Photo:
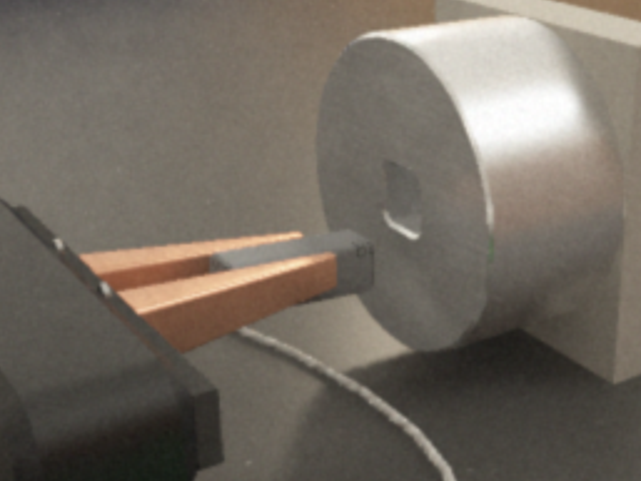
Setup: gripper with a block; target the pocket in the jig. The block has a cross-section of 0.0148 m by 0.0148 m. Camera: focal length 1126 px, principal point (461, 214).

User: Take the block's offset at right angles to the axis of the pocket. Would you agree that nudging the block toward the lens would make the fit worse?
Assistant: No

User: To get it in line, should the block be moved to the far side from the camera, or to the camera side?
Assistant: To the camera side, 7 mm.

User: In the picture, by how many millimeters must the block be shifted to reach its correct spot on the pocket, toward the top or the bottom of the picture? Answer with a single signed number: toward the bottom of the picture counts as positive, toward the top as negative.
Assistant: -14 mm
